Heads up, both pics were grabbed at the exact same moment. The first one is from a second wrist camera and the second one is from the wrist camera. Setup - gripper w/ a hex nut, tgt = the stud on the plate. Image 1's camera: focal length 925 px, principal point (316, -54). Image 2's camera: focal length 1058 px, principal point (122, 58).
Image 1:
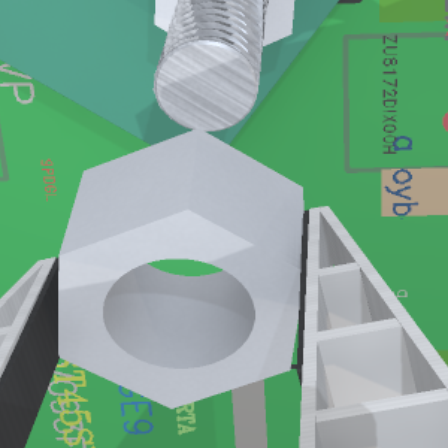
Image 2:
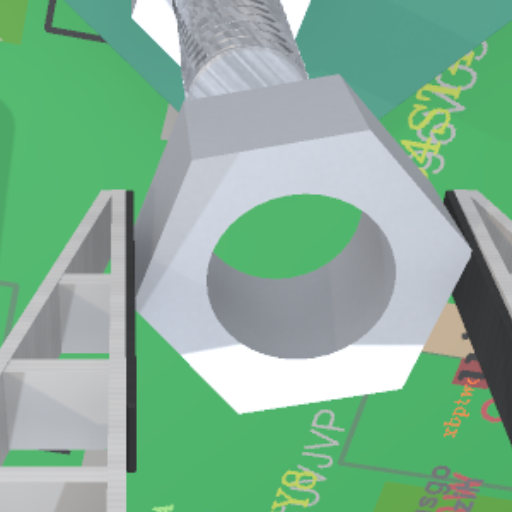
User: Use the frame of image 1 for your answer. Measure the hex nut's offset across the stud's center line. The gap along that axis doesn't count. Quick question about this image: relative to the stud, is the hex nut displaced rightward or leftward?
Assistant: It's displaced rightward.
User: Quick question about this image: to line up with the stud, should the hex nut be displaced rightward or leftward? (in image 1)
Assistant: It should be displaced leftward.
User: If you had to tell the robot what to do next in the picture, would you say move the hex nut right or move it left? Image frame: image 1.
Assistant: I'd say move it left.
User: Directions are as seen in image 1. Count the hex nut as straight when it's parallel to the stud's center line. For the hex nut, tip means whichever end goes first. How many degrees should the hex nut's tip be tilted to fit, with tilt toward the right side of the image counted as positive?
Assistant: 2°
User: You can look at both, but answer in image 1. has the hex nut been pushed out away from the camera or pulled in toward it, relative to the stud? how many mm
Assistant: pushed out away from the camera, 4 mm
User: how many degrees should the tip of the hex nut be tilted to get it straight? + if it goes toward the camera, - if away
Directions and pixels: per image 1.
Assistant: -5°
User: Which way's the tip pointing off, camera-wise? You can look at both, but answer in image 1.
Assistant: Toward the camera.
